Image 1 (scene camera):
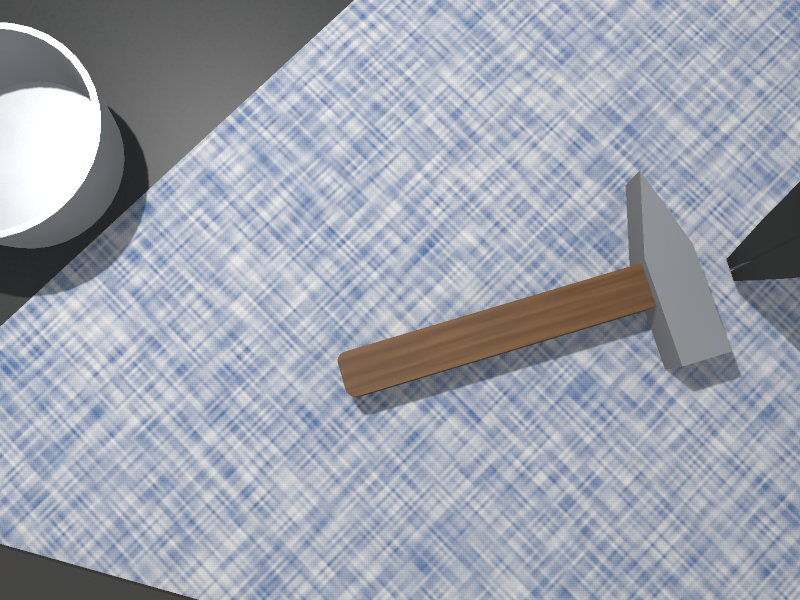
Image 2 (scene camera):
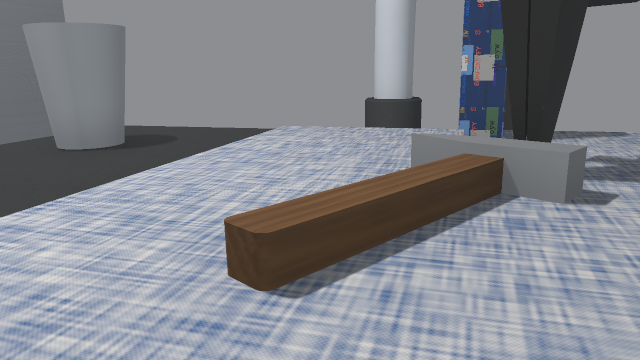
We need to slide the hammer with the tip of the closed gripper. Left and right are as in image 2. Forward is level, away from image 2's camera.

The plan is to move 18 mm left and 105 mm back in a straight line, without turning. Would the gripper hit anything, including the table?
Yes
